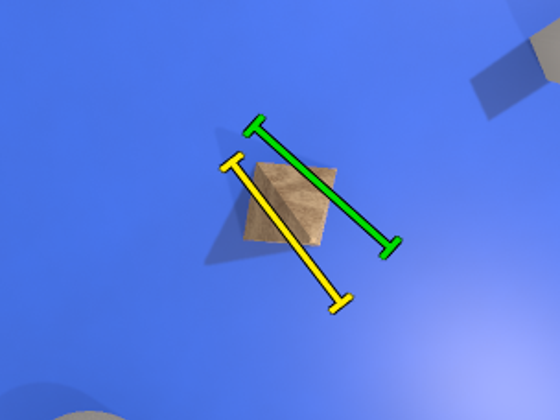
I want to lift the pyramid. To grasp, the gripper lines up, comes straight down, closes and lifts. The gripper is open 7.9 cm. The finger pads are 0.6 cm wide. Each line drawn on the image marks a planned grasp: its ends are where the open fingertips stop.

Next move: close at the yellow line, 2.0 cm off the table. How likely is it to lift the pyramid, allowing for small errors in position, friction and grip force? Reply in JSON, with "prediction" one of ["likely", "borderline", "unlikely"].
{"prediction": "unlikely"}
